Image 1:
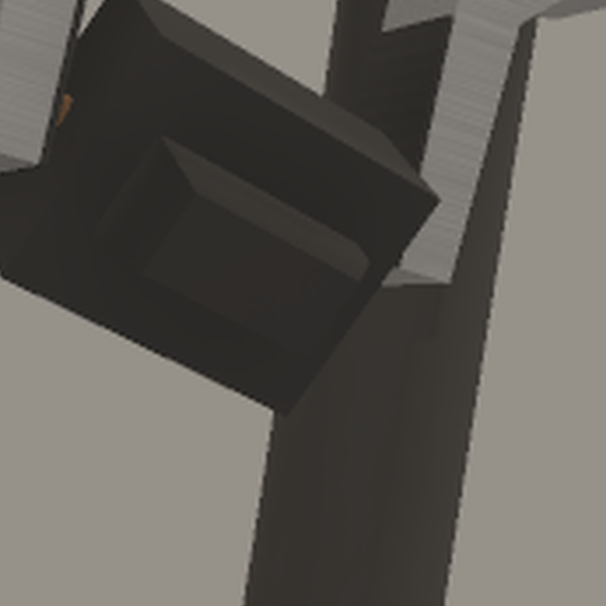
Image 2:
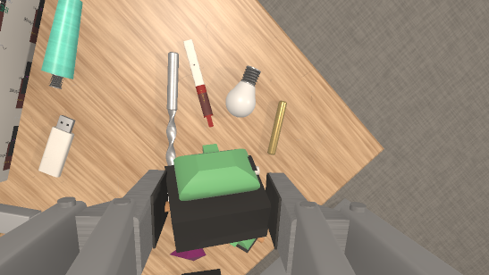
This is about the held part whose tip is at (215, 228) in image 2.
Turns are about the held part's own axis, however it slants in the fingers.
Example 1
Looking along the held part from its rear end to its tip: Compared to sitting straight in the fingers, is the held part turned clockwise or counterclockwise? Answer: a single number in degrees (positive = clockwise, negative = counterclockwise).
-12

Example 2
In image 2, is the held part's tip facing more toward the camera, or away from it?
away

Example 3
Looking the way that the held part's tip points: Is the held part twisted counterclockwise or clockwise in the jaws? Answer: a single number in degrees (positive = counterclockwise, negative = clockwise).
12

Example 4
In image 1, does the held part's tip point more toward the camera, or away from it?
toward
